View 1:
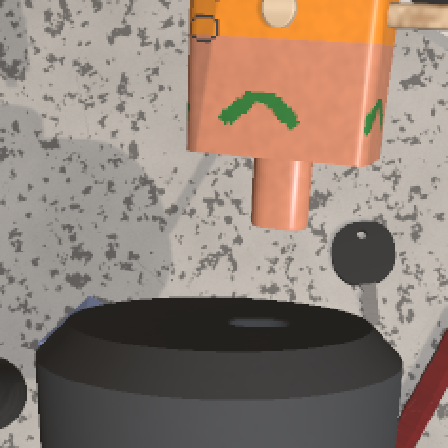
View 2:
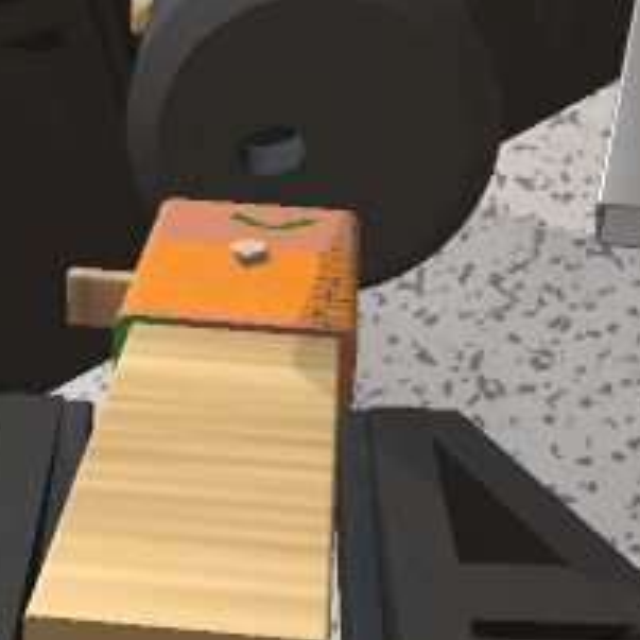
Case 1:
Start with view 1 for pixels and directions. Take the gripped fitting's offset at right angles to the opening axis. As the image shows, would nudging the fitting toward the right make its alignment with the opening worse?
Yes
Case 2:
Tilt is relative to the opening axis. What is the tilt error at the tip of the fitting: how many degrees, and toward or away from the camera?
7.2° away from the camera
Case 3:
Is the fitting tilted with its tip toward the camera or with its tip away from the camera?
It's tilted 7.2° with its tip away from the camera.
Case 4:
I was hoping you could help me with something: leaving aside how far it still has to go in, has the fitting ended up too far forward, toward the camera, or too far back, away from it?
back
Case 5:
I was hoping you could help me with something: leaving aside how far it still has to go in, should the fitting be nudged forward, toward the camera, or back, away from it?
forward
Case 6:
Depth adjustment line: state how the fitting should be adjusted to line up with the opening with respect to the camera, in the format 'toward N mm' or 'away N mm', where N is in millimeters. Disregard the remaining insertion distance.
toward 2.1 mm
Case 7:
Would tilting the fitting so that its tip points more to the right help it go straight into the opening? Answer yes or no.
yes
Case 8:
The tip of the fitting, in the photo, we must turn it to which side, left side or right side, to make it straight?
right
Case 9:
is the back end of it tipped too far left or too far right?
right
